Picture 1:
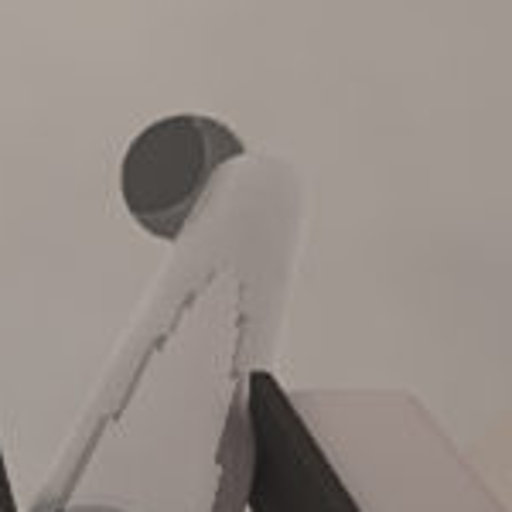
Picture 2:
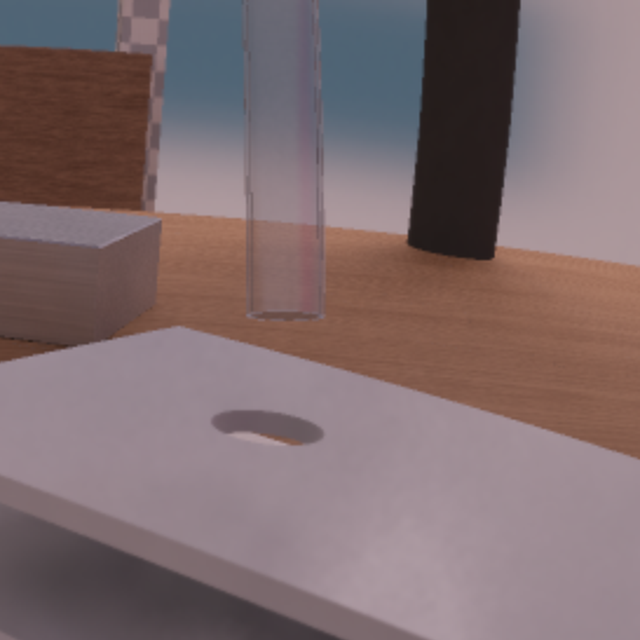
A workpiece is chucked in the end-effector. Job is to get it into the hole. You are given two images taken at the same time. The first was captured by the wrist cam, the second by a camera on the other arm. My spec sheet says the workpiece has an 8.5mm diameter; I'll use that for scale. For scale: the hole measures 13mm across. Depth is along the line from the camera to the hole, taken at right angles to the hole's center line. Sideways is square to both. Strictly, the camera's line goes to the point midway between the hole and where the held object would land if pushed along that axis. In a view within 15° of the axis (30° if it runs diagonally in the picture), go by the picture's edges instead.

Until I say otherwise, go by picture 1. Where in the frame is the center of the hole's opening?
(189, 180)

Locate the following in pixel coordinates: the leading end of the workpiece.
(256, 200)

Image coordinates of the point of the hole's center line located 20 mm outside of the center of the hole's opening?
(250, 214)

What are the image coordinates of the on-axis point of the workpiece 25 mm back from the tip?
(232, 266)

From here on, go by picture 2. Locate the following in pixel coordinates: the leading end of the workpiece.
(285, 316)

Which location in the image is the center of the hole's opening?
(267, 426)

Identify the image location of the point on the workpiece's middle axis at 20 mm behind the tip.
(283, 138)

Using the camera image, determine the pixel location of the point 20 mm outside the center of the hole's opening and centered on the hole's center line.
(287, 252)

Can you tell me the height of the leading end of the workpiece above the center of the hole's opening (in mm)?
13.4

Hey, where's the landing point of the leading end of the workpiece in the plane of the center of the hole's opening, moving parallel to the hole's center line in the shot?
(271, 433)

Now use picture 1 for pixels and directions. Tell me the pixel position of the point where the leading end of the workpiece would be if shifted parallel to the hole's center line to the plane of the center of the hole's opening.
(215, 179)

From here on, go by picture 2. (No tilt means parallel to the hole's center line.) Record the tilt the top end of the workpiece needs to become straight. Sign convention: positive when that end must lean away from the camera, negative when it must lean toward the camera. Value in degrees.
-19°

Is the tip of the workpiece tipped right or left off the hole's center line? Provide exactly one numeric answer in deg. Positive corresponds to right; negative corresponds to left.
6

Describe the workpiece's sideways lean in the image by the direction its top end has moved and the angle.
Left, 6°

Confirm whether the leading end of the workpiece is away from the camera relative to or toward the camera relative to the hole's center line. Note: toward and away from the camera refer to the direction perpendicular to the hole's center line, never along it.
Toward

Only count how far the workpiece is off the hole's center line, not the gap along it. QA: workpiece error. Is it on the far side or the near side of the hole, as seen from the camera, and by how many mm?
Near side, 2.4 mm
